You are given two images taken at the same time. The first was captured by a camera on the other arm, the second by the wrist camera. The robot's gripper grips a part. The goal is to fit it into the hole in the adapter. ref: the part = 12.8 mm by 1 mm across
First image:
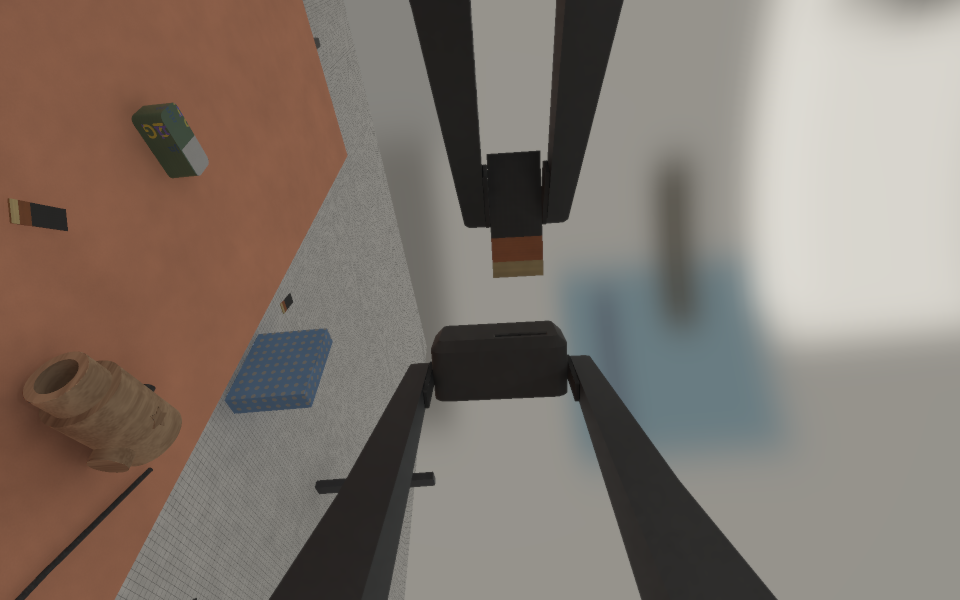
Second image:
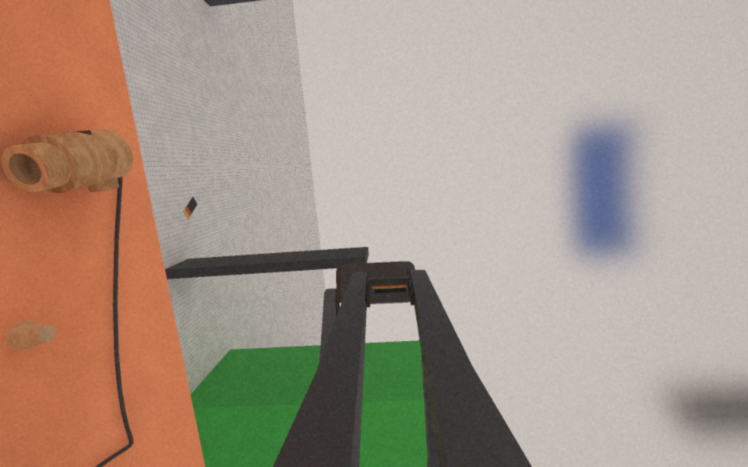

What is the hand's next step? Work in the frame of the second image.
It's lined up and straight, so push it straight in.
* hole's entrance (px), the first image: [520, 334]
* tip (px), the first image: [518, 276]
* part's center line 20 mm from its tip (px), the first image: [514, 195]
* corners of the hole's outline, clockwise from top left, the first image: [494, 334], [546, 331], [546, 334], [494, 336]
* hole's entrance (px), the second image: [389, 290]
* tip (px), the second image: [389, 287]
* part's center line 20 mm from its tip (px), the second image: [389, 281]
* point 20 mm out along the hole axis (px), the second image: [389, 285]
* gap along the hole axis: 16 mm
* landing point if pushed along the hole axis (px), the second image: [389, 290]
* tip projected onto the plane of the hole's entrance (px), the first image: [520, 334]
